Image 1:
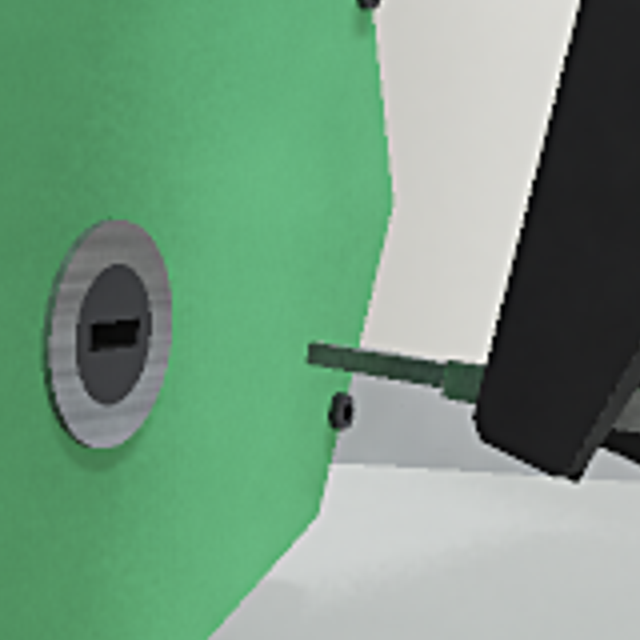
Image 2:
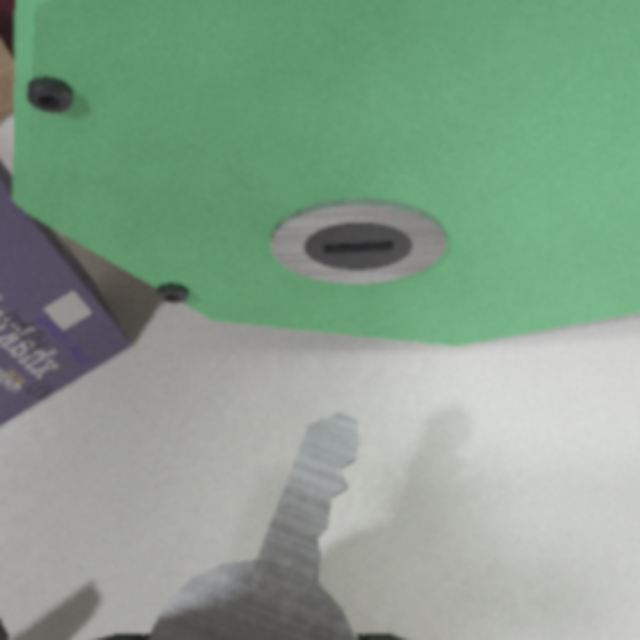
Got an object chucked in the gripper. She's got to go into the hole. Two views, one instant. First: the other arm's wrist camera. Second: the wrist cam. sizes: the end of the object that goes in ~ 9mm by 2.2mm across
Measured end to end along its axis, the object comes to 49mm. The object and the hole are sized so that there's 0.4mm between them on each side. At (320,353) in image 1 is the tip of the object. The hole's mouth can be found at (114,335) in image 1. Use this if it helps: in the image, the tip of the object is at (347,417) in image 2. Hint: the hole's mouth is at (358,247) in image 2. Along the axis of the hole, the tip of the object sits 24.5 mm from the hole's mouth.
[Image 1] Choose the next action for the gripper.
Swing the object's rear end 3° up in the image and 20° away from the camera, pivoting on its tip. Roll it 7° counterclockwise, as seen from its rear end. Shift the object 1.4 mm away from the camera. Then slide it straight in.
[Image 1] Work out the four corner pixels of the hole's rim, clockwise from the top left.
(89,323), (139,318), (137,346), (88,352)
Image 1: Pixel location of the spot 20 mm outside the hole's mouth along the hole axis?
(284,353)
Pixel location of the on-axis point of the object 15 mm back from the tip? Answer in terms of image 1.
(432,373)
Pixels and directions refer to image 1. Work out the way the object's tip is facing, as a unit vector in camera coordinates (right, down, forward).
[-0.55, -0.15, 0.82]
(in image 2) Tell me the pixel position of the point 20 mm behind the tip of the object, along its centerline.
(294,557)
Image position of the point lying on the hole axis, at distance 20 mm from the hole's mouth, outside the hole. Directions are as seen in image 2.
(358,385)
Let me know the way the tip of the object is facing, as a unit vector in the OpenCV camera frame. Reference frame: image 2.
[0.35, -0.92, 0.14]
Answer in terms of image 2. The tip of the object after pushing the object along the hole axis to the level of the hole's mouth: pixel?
(347,246)
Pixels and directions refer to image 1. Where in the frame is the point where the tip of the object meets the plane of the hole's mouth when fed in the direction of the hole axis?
(107,331)
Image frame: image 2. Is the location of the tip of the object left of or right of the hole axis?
left
